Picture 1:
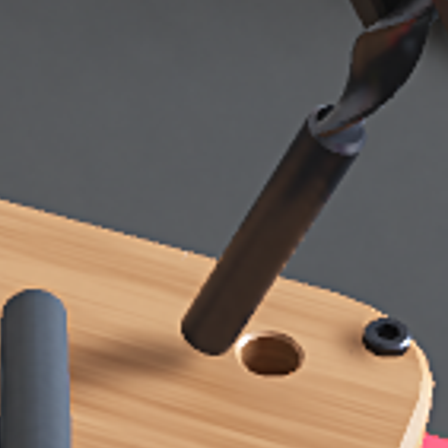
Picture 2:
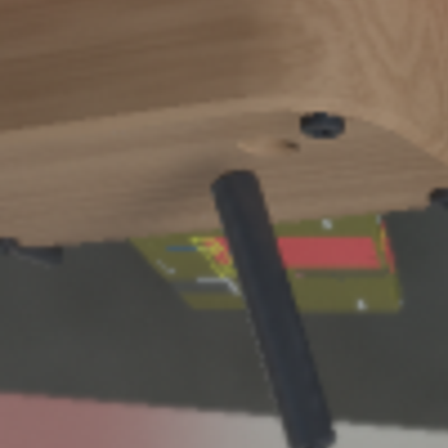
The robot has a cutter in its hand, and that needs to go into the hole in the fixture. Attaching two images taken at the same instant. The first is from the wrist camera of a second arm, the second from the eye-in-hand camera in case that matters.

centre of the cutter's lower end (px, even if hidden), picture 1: (205, 335)
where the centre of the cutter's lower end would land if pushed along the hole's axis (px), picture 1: (203, 352)
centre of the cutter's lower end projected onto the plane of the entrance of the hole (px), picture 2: (233, 158)
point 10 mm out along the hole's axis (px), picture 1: (283, 265)
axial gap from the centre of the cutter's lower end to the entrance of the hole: 1.9 mm
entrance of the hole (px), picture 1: (269, 353)
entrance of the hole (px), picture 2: (268, 146)

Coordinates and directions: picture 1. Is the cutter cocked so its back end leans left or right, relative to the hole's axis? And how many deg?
right, 16.8 degrees

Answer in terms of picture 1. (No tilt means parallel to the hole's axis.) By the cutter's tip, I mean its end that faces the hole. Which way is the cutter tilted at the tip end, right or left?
Left
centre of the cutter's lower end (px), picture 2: (232, 177)

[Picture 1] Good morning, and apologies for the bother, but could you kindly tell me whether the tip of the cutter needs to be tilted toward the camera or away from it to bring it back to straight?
Toward

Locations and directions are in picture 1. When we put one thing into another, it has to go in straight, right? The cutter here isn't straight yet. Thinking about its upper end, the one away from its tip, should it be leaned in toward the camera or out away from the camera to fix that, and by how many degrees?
Out away from the camera, 8.4 degrees.
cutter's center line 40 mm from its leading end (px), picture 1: (405, 23)

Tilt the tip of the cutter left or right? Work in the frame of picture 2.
Right

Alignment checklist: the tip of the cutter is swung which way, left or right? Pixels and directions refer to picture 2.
left

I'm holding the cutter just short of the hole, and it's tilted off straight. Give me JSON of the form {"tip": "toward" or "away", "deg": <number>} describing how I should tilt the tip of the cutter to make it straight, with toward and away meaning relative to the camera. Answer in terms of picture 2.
{"tip": "toward", "deg": 6.0}

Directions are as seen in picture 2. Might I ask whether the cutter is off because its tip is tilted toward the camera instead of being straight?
No
